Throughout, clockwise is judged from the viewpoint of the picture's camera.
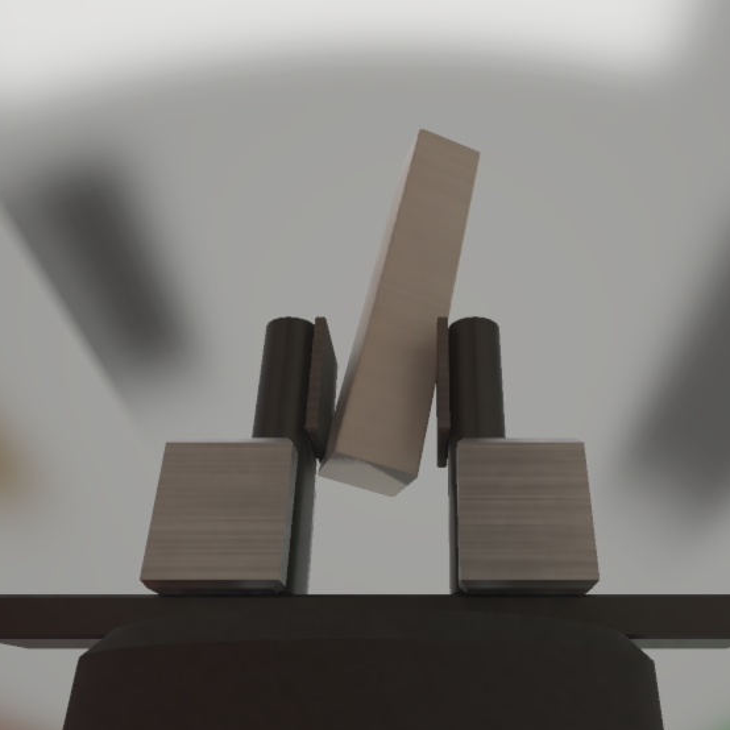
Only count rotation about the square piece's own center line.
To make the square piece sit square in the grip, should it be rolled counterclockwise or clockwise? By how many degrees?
counterclockwise, 19.8°
